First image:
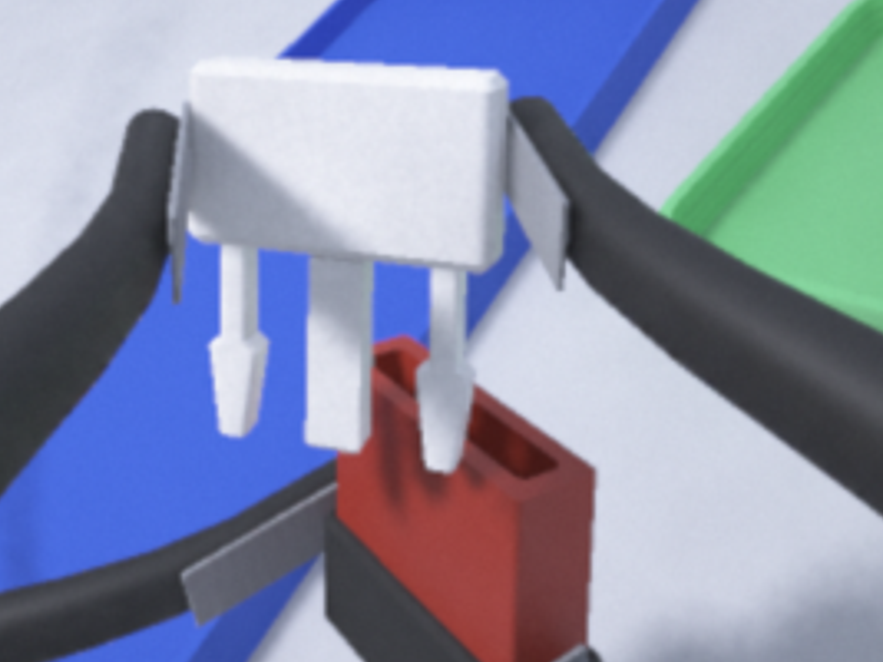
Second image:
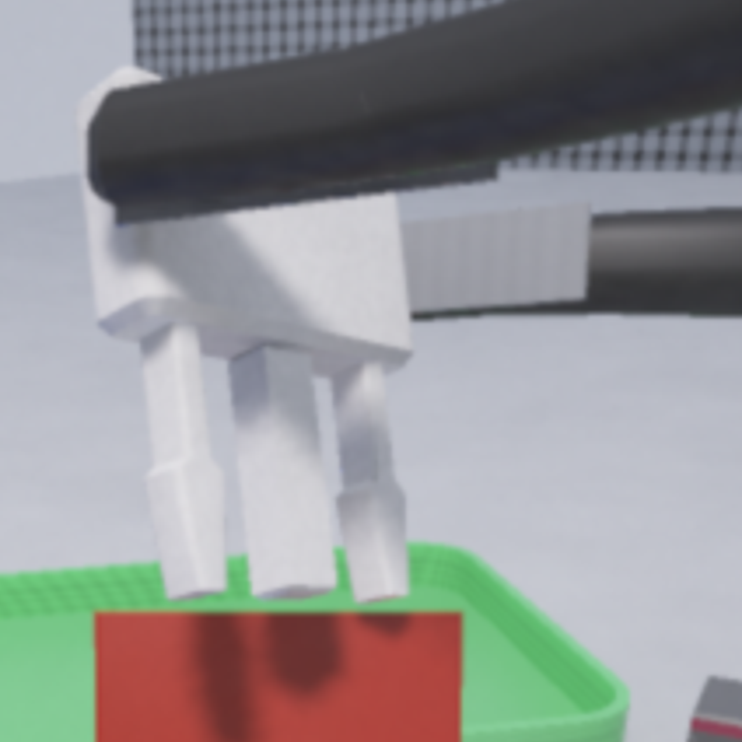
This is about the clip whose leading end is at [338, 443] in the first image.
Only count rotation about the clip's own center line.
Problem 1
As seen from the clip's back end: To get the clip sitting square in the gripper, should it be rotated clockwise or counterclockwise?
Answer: counterclockwise

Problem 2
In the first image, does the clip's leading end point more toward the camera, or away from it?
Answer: away

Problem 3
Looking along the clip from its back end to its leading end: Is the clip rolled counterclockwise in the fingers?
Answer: no

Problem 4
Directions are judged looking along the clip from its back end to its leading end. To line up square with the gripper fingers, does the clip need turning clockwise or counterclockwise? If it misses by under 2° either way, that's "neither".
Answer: counterclockwise

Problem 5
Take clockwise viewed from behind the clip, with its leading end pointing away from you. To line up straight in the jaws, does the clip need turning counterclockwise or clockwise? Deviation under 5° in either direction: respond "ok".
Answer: counterclockwise
